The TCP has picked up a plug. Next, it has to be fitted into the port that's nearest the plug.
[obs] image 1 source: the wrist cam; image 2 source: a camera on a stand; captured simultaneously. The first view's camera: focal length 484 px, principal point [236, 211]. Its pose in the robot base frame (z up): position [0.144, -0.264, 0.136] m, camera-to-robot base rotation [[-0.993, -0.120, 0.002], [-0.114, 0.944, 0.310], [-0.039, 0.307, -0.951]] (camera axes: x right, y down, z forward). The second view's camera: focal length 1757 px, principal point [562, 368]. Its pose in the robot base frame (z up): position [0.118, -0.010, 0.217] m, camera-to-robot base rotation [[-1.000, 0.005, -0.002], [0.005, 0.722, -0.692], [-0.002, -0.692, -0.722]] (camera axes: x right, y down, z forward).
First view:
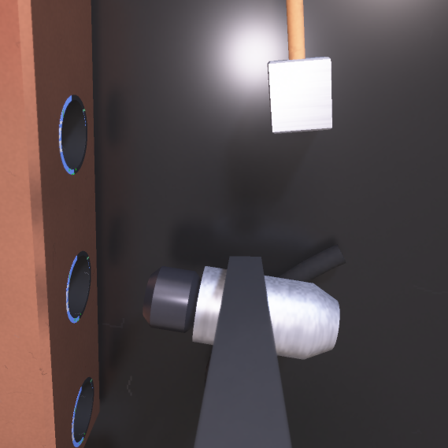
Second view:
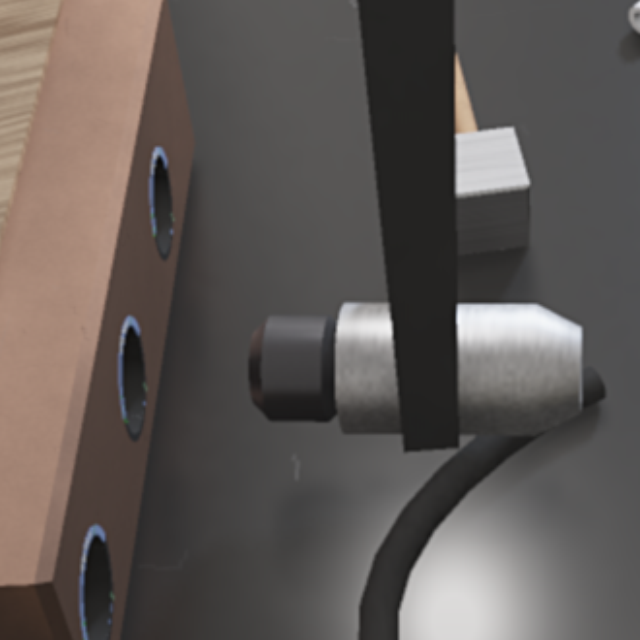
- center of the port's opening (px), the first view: [79, 286]
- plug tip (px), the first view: [148, 295]
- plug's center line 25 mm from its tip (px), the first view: [239, 309]
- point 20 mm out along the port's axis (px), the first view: [151, 292]
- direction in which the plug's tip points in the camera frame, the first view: [-0.99, -0.16, 0.01]
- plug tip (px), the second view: [256, 368]
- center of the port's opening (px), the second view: [132, 379]
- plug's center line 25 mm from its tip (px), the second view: [416, 369]
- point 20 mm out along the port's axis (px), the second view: [261, 374]
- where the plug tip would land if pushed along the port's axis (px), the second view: [131, 373]
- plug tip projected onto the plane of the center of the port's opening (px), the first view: [77, 289]
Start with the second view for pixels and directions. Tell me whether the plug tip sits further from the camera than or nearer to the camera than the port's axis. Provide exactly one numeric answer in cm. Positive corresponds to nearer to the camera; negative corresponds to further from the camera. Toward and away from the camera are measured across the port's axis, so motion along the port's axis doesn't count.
0.11
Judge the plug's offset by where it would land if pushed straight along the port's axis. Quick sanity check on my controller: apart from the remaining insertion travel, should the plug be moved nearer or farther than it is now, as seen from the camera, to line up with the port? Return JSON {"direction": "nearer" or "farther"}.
{"direction": "farther"}
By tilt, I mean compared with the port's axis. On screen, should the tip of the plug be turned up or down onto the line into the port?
down
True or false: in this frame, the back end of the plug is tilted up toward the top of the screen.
False
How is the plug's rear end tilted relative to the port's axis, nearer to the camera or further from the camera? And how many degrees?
4° nearer
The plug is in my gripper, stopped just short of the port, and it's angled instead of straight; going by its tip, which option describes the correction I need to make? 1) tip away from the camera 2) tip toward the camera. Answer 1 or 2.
2
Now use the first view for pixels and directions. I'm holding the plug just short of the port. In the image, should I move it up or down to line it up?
up
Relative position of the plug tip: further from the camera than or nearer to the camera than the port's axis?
nearer
